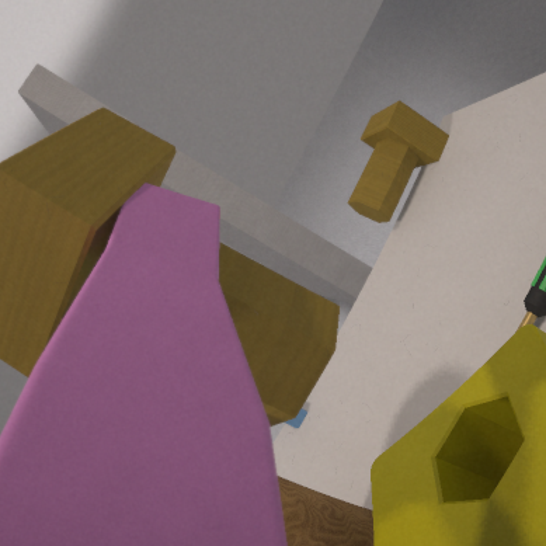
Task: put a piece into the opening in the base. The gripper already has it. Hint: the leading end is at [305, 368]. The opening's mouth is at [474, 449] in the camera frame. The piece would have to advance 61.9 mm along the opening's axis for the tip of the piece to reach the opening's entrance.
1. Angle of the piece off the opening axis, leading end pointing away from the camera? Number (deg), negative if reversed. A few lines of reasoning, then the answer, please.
If it were straight, the piece would be seen about 68° from end-on
It's seen about 75° from end-on
Its tail end leans 75 - 68 = 7° farther from the camera, so its leading end points closer to the camera
Answer: -7

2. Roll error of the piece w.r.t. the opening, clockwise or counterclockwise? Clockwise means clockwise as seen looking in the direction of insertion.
Clockwise

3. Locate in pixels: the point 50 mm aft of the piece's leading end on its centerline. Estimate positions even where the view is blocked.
[127, 272]

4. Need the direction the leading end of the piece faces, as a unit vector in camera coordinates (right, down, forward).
[0.87, 0.48, -0.09]

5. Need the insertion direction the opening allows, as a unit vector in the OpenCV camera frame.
[0.85, 0.52, 0.03]

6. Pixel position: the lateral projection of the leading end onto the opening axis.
[305, 368]

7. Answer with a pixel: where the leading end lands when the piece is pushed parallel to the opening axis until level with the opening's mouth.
[474, 449]
